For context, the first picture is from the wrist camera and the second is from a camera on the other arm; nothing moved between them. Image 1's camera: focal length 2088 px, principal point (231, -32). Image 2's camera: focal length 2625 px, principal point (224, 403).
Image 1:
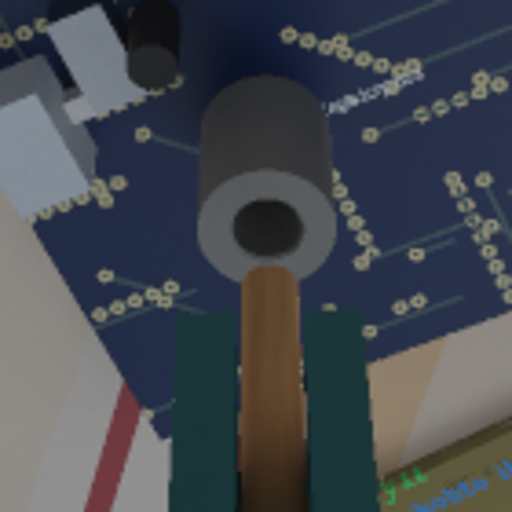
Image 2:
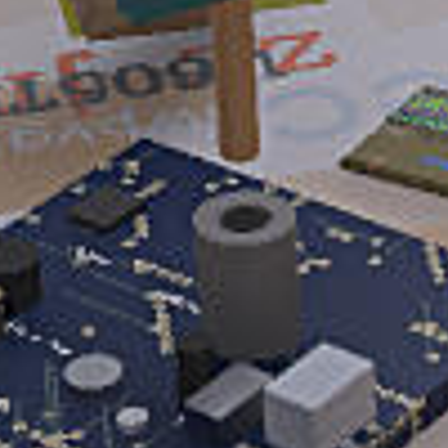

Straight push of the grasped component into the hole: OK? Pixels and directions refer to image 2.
Yes. It's lined up and straight, so push it straight in.
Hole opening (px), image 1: (266, 229)
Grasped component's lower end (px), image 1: (269, 285)
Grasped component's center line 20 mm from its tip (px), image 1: (272, 455)
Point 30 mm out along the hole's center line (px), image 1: (271, 475)
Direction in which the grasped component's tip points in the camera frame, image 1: [0.01, -0.45, 0.89]
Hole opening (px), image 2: (244, 217)
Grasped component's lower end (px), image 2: (239, 154)
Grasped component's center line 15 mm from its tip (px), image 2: (232, 30)
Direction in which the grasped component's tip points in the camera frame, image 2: [0.05, 0.81, 0.58]
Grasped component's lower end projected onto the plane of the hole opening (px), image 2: (243, 217)
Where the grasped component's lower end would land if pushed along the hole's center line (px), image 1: (268, 228)
